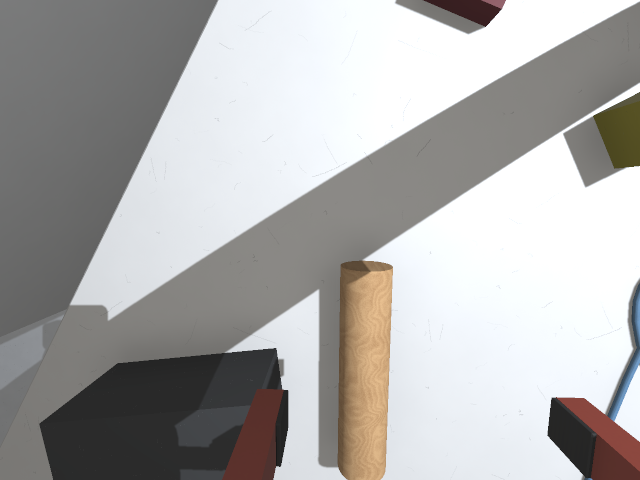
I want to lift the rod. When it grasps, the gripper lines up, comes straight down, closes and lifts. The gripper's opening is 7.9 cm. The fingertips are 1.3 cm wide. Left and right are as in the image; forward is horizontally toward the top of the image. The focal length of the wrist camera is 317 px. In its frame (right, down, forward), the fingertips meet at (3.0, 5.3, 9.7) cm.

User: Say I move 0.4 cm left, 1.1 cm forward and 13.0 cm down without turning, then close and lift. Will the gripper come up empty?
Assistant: Yes.

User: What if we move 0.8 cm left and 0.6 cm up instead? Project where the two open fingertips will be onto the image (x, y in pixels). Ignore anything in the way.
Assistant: (259, 420) and (534, 429)
